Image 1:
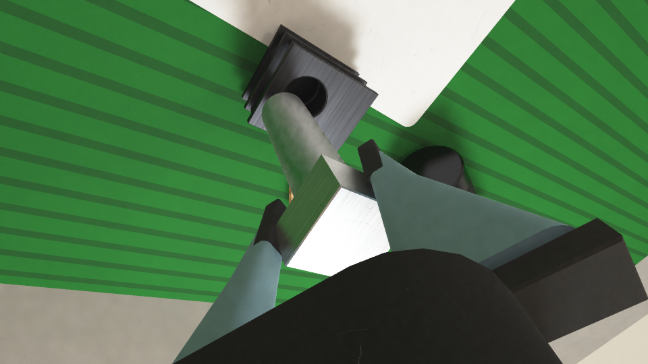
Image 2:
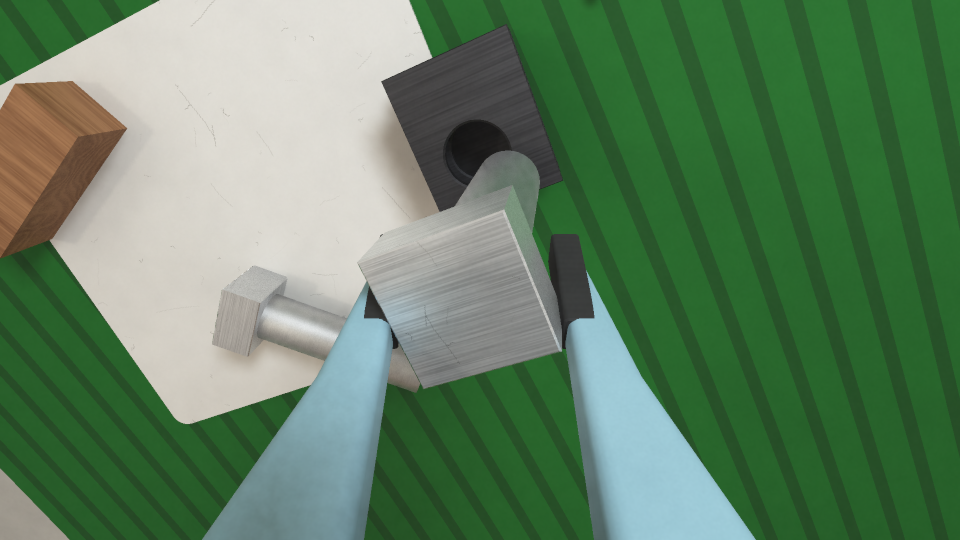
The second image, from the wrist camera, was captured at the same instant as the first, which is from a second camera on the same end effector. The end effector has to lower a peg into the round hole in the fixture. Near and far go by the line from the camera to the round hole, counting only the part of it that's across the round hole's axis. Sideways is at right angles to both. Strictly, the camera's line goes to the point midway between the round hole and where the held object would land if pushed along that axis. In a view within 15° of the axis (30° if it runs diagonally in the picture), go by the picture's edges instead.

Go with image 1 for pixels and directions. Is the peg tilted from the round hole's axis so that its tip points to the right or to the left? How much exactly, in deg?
Left, 3°

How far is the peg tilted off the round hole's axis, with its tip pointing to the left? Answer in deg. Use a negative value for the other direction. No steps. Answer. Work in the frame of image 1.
3

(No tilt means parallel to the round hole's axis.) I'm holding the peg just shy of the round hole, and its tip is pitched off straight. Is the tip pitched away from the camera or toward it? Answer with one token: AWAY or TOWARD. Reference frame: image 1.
AWAY

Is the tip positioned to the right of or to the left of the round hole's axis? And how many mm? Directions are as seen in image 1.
Left, 16.4 mm

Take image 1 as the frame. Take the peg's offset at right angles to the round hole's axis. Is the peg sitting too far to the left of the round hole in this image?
Yes
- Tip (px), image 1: (283, 113)
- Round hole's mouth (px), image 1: (304, 99)
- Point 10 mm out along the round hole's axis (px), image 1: (308, 105)
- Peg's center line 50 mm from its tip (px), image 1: (304, 151)
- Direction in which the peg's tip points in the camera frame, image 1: [-0.30, -0.54, 0.79]
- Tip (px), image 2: (508, 182)
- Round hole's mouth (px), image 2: (477, 155)
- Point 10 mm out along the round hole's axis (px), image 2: (475, 159)
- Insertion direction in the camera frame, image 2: [0.08, -0.37, 0.93]
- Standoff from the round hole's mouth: 15.7 mm
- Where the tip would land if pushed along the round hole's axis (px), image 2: (509, 175)
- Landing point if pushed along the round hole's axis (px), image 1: (279, 103)
